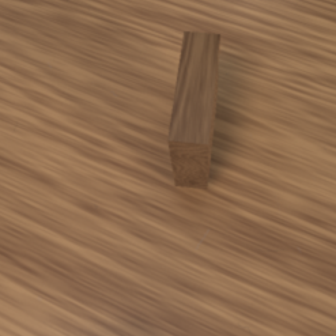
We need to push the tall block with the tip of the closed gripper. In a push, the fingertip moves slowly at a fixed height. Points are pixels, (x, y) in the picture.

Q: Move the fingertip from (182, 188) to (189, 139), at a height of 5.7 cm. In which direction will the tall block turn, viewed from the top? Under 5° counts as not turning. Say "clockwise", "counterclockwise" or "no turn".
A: no turn
